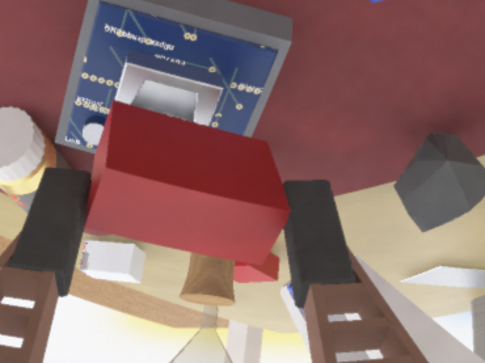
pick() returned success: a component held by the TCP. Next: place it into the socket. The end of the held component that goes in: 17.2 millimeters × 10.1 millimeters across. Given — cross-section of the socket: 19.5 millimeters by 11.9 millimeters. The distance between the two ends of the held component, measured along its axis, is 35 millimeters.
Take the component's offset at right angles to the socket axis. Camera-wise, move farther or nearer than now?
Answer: Nearer
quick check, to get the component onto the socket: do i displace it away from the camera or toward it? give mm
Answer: toward the camera, 2.4 mm
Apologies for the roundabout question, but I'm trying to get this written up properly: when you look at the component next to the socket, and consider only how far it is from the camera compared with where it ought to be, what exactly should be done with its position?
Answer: Move it closer to the camera
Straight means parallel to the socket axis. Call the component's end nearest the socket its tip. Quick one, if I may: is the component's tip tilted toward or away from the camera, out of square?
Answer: Away
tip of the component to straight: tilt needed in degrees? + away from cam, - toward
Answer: -5°
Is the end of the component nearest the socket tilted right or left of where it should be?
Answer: left
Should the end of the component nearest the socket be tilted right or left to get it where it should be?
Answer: right
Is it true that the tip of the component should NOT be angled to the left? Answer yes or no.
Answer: yes
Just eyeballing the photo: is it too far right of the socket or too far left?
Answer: It's too far right.
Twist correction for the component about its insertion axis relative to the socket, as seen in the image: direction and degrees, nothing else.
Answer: counterclockwise 3°
